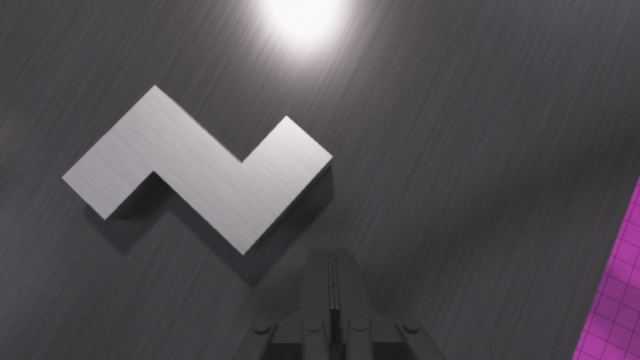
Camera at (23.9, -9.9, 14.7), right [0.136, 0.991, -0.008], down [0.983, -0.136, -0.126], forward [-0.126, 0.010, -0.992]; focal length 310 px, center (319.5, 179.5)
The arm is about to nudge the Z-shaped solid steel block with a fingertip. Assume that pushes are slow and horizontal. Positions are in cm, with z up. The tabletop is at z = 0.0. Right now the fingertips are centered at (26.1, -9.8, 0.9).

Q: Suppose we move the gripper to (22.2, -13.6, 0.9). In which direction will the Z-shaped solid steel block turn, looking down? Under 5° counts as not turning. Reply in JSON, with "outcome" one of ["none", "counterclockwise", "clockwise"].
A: {"outcome": "none"}
